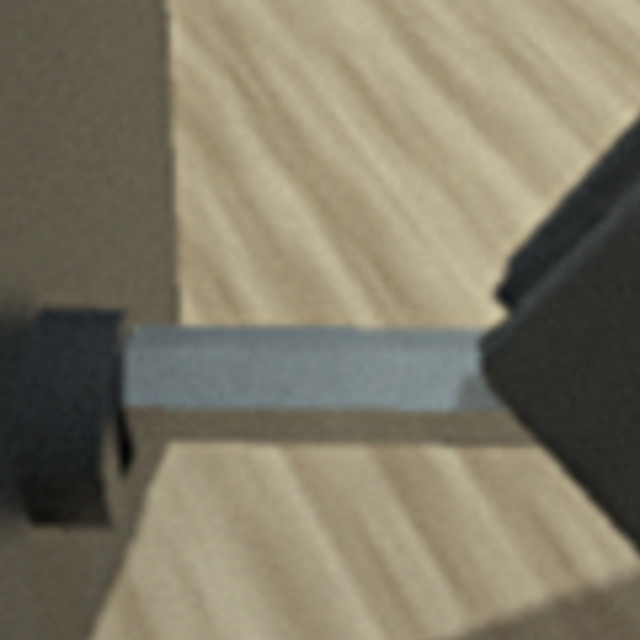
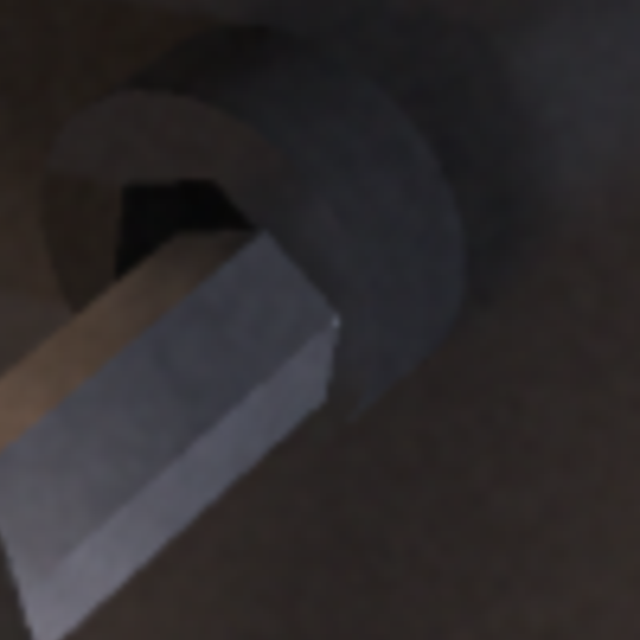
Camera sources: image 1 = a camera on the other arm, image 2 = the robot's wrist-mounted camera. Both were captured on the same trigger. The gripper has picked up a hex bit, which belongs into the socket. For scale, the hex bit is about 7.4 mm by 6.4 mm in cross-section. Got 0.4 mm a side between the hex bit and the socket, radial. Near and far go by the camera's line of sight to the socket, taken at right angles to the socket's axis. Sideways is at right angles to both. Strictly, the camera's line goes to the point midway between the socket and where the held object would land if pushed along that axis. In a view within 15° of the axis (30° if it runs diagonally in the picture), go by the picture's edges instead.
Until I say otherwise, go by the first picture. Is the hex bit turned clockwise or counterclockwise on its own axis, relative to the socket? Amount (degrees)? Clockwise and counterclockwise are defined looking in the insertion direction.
1° clockwise
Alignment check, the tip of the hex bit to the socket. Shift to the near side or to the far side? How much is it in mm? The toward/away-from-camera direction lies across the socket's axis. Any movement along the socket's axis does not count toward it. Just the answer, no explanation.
1.1 mm to the far side
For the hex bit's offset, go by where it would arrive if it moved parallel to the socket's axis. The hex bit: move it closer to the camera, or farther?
Farther
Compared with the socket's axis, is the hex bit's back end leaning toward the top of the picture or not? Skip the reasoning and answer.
Yes
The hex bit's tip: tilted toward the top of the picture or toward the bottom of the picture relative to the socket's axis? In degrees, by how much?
2° down
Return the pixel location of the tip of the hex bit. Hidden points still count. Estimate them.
x=129, y=383
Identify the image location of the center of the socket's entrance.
x=126, y=420
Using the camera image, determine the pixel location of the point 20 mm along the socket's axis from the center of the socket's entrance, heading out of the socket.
x=440, y=435
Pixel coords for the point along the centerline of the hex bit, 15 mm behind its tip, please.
x=363, y=385
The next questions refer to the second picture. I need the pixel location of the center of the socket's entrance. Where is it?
x=201, y=274
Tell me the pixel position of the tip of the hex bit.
x=258, y=309
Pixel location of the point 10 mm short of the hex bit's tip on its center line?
x=90, y=453
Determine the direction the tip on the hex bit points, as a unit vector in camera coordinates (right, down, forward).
[0.67, -0.39, 0.63]
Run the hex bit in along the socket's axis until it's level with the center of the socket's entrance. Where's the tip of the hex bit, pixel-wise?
x=262, y=306
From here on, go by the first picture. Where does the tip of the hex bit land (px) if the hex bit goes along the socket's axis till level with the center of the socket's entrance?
x=125, y=383
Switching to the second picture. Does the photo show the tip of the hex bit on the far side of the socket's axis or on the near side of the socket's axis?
Near side
